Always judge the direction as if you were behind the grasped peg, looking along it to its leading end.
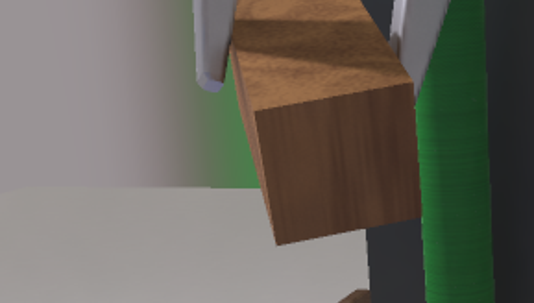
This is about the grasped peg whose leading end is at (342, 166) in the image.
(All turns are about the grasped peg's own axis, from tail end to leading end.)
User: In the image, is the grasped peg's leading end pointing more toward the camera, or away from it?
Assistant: Toward

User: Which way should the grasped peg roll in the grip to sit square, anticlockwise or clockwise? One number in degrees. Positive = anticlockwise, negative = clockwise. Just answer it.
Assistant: 25
